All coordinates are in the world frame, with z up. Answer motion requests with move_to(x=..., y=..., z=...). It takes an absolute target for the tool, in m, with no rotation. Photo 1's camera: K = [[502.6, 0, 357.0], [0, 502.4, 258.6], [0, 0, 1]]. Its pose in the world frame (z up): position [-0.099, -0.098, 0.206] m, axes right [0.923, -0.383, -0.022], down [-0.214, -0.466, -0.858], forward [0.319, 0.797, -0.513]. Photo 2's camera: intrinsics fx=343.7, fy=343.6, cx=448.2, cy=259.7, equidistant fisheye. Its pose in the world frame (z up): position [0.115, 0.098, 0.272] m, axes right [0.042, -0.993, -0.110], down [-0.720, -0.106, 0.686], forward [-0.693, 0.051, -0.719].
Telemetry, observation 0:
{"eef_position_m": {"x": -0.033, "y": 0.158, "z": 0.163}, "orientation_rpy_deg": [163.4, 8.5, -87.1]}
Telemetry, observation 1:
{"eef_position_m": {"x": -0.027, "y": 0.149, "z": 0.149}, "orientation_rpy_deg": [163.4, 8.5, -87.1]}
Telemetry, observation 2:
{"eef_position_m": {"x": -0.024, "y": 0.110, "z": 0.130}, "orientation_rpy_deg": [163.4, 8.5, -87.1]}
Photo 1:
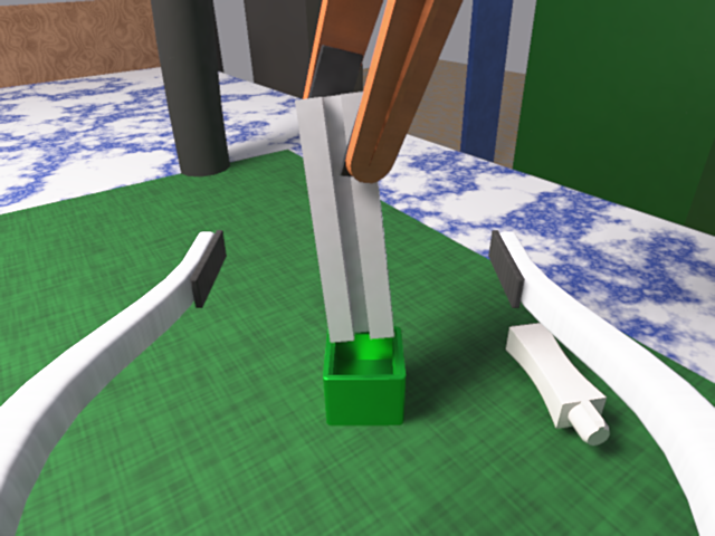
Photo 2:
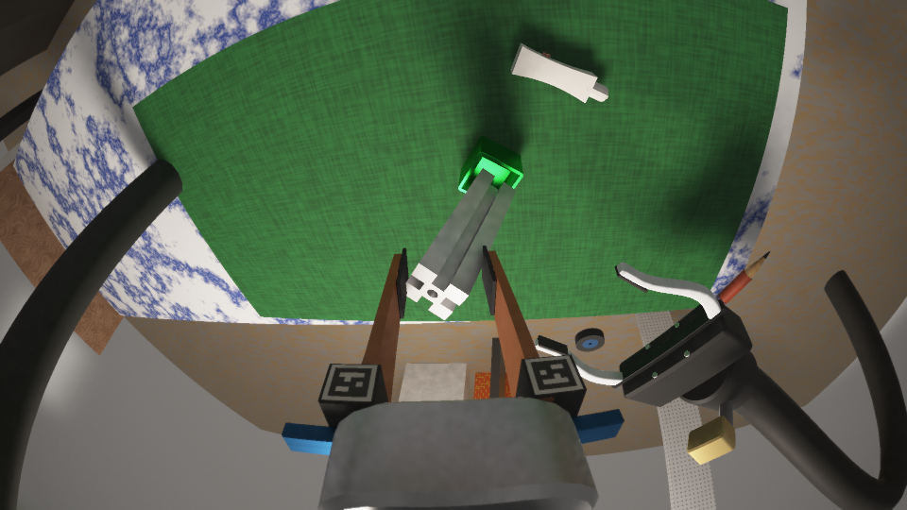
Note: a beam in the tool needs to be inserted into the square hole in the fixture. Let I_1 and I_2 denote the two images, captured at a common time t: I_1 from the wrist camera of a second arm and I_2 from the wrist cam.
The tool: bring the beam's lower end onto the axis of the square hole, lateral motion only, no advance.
move_to(x=-0.024, y=0.110, z=0.130)
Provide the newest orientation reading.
[163.4, 8.5, -87.1]
